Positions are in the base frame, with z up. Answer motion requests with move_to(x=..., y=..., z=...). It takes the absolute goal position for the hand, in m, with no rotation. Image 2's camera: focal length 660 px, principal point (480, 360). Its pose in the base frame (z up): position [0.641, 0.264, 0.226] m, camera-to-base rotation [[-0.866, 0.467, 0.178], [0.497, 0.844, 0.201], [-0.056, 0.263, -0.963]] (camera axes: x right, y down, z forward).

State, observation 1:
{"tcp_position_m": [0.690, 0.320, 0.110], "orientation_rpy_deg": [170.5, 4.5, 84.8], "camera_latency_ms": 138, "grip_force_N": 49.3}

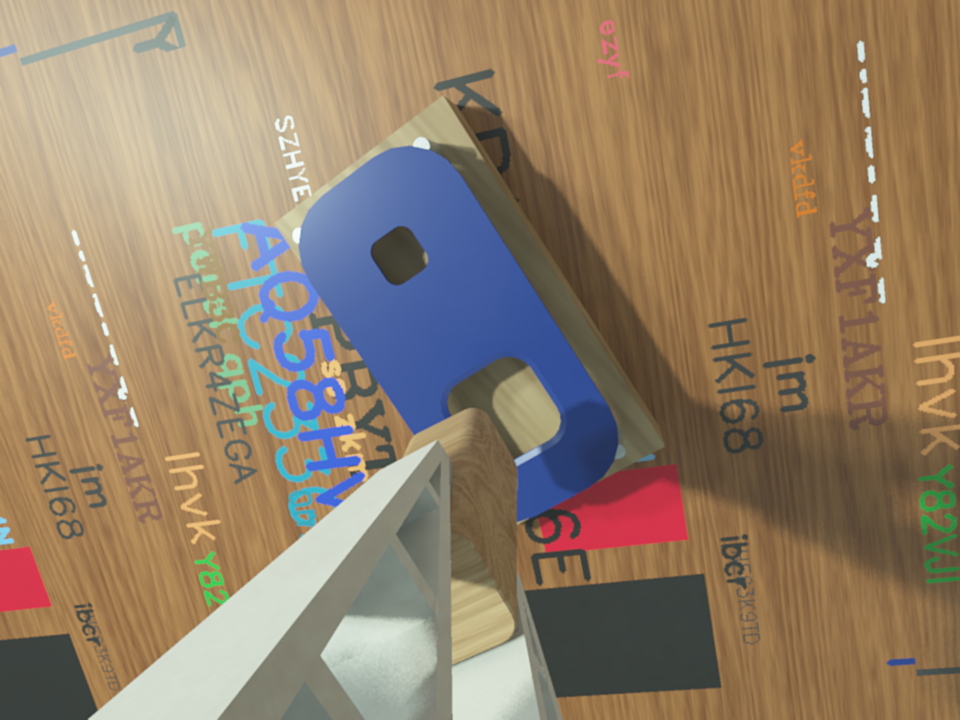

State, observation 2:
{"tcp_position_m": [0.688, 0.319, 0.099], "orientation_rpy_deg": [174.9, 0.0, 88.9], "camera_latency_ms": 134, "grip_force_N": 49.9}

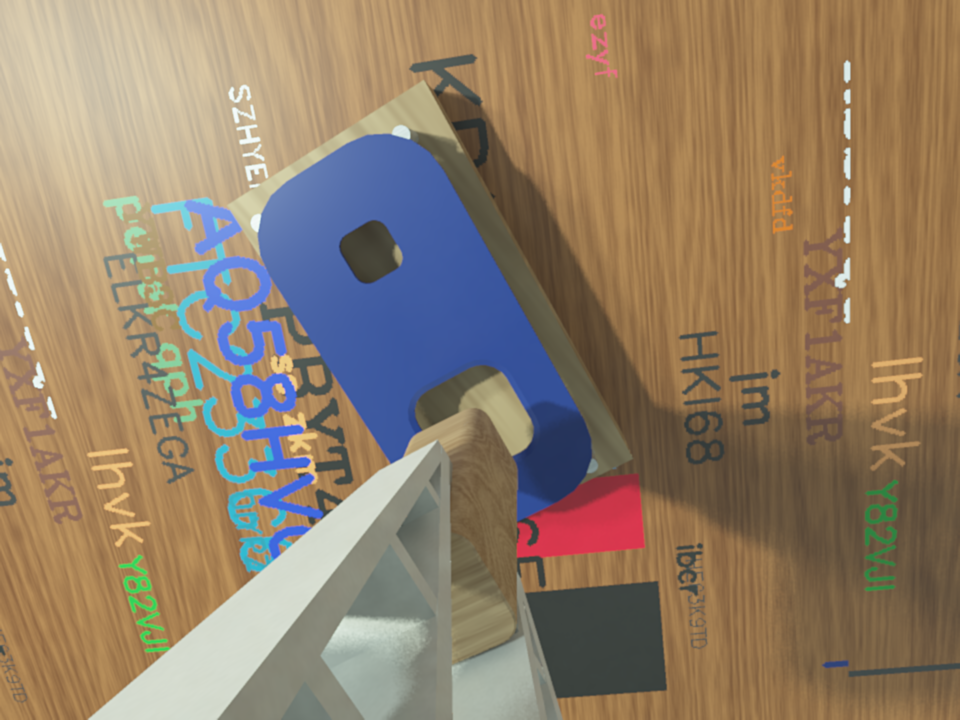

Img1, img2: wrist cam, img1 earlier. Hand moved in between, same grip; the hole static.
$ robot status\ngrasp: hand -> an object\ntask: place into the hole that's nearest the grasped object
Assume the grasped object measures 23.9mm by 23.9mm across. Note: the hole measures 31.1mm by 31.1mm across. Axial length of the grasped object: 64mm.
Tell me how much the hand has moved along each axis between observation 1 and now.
[-0.002, -0.001, -0.011]
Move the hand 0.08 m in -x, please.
move_to(x=0.608, y=0.319, z=0.099)
